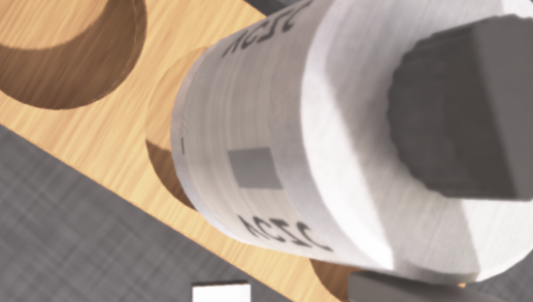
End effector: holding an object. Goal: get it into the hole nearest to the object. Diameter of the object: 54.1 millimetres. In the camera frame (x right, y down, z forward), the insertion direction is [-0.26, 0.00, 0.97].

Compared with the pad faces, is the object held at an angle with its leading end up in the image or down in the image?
Down
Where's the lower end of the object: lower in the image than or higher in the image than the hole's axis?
Lower
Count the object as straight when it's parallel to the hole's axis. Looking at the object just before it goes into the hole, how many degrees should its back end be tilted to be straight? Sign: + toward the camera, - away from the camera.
+1.6°
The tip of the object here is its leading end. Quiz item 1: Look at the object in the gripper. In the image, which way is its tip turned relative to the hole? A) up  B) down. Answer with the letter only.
B
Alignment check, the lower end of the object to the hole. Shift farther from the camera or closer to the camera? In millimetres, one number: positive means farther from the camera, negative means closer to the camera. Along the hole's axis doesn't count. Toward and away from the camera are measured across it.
19.4
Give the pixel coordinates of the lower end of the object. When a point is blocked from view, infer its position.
(270,136)
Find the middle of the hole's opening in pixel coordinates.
(229,129)
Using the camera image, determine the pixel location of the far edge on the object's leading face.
(357,140)
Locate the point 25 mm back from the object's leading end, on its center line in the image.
(325,129)
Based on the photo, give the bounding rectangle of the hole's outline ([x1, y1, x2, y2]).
[145, 42, 307, 216]
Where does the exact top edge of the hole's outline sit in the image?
(232,42)
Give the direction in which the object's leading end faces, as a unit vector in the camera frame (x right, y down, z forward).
[-0.29, 0.08, 0.95]
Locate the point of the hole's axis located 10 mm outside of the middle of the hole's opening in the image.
(240,130)
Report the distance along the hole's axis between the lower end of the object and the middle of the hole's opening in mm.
73.0 mm
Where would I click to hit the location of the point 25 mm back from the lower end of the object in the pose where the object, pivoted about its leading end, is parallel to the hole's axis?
(322,139)
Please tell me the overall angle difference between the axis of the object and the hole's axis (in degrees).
4.9
